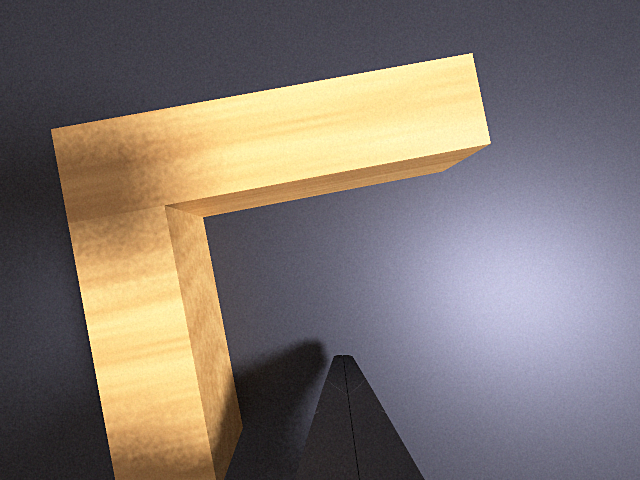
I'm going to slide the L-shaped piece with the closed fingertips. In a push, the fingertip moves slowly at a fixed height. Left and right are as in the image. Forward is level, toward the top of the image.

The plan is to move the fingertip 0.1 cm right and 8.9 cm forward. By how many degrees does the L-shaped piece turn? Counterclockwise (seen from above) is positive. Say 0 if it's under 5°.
30
